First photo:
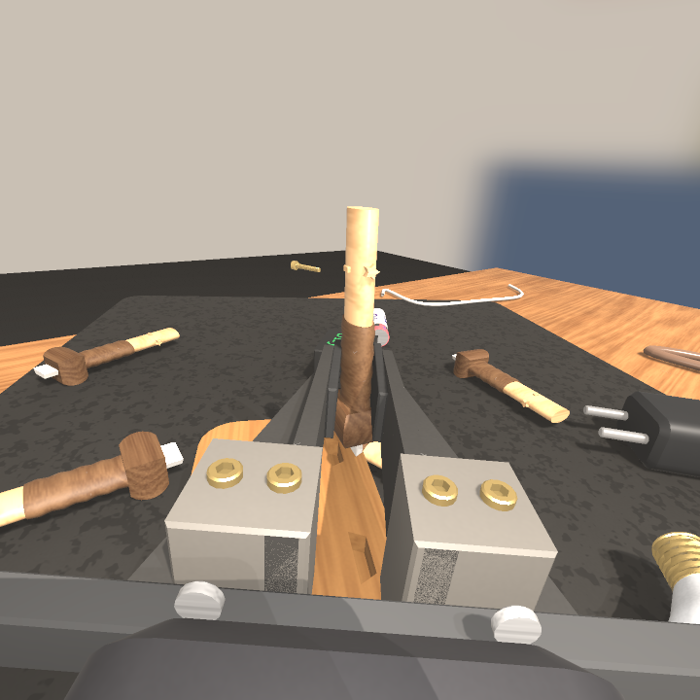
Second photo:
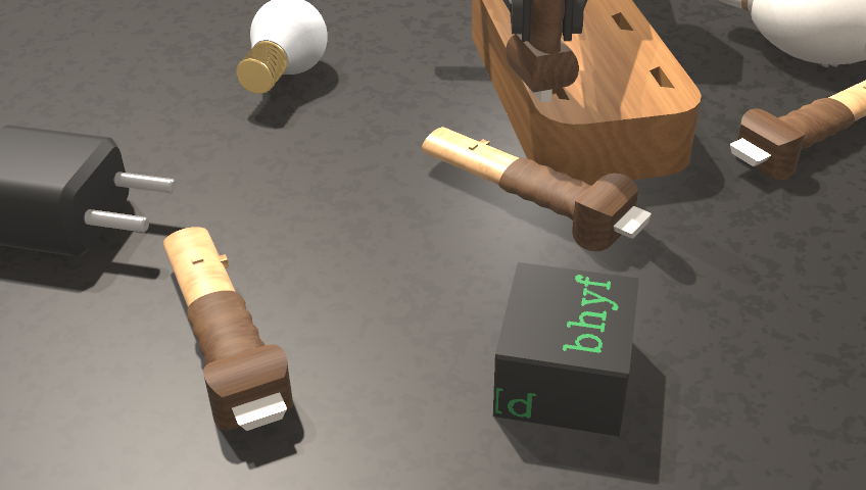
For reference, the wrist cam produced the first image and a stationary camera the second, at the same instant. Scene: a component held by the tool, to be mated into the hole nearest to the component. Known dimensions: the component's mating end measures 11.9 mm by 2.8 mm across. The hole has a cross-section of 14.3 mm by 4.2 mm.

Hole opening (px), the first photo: x=334, y=451
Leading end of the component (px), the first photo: x=353, y=445
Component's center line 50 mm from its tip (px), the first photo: x=358, y=303
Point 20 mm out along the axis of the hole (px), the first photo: x=337, y=398
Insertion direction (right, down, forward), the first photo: [-0.07, 0.92, 0.39]
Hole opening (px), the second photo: x=556, y=89
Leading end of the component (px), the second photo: x=538, y=94
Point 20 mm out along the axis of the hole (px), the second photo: x=561, y=32
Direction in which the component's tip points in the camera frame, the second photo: [-0.02, 0.78, 0.63]
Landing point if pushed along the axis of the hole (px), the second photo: x=538, y=94
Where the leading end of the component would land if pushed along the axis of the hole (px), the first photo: x=353, y=446
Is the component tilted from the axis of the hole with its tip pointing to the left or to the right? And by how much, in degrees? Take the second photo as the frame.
Left, 2°
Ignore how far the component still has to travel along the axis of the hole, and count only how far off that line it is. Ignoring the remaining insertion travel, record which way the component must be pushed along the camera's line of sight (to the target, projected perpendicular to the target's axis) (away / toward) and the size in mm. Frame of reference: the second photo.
Away, 4.0 mm
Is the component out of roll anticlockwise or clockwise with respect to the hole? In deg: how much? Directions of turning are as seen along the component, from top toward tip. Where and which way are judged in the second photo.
Anticlockwise, 10°
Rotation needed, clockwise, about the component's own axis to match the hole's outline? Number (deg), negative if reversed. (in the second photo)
10
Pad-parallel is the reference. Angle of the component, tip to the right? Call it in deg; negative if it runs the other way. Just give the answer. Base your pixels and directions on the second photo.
-3
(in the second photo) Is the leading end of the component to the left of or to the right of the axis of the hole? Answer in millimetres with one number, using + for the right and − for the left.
-5.7
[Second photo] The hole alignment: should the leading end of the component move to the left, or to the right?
Right
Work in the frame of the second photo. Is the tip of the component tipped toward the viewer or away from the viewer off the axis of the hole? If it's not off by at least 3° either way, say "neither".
neither
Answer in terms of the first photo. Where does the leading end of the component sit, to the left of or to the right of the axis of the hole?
Right
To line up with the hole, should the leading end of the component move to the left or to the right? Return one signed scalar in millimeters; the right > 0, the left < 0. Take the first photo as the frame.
-6.0
